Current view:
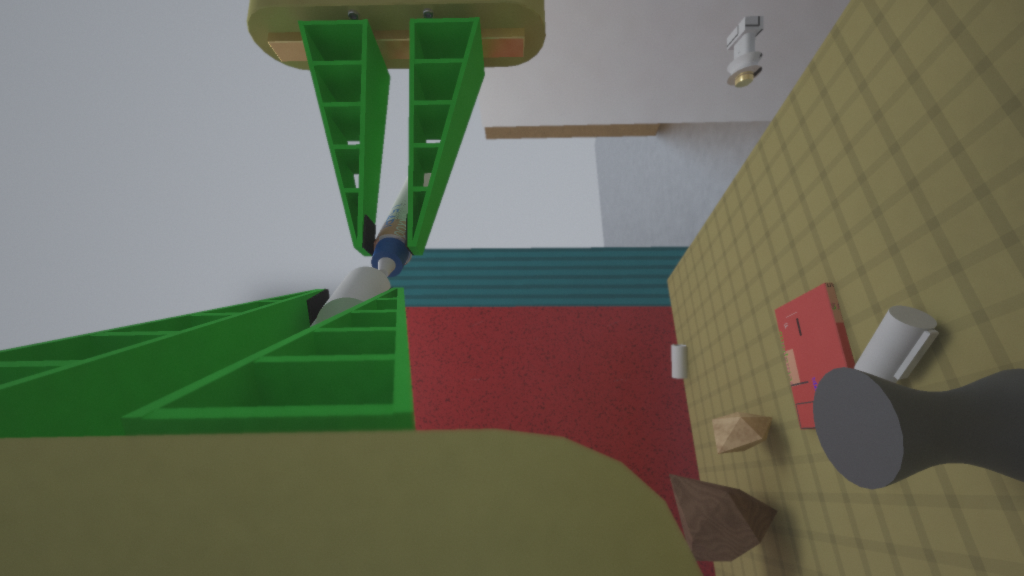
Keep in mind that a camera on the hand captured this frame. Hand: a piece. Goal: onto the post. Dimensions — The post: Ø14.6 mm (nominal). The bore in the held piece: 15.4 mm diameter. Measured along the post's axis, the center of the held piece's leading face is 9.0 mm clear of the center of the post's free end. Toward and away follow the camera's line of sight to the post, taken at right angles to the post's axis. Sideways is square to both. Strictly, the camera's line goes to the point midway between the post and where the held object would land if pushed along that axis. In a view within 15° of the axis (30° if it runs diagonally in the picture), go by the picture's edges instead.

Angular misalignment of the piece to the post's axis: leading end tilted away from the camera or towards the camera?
Away

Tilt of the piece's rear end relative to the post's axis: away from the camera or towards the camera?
Towards

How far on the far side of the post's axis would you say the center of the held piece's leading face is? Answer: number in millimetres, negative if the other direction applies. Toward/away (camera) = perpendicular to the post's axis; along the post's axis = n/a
2.9

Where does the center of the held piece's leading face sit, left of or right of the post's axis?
Left

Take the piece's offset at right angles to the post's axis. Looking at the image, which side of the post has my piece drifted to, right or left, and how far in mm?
Left, 3.3 mm
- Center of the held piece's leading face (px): [367, 288]
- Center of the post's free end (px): [382, 273]
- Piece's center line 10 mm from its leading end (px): [363, 296]
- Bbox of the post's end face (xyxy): [377, 269, 388, 278]
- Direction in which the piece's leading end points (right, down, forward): [-0.18, -0.28, 0.94]
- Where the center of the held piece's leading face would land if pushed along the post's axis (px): [373, 275]
